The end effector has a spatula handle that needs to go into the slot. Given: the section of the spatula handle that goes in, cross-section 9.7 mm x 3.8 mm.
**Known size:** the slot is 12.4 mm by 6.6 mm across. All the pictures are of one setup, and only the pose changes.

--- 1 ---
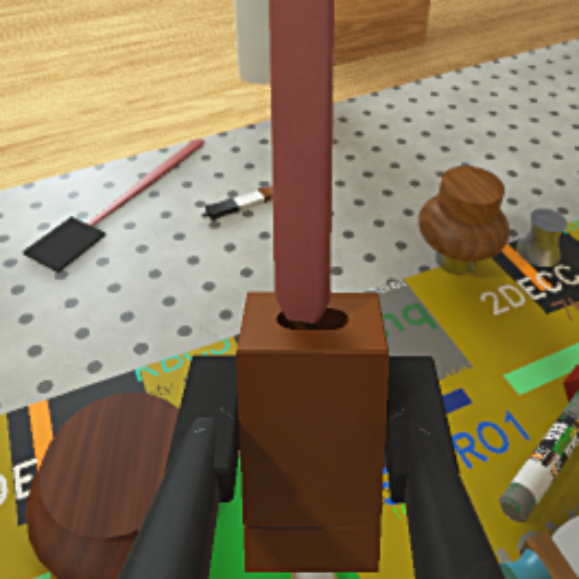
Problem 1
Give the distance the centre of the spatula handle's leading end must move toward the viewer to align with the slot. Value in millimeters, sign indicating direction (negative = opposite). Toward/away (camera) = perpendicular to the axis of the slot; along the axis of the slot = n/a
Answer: 0.0

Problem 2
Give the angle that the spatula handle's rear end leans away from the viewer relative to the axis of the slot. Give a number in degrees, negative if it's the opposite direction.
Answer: 0
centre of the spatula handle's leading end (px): (302, 317)
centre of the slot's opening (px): (312, 318)
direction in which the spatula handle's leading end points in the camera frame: [0.00, 0.95, 0.32]

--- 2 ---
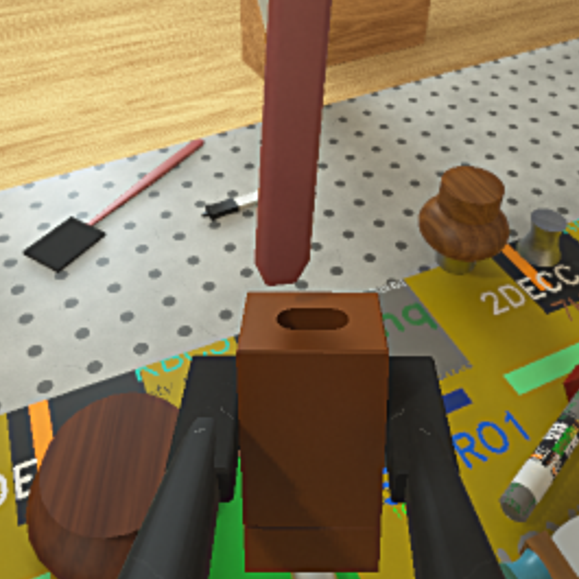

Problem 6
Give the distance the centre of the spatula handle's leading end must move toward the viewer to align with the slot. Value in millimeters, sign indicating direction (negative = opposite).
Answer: 2.4

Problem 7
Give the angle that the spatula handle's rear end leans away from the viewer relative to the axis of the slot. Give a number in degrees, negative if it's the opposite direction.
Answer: -1
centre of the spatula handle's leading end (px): (281, 281)
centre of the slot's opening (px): (312, 318)
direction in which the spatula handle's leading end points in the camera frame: [-0.07, 0.94, 0.33]
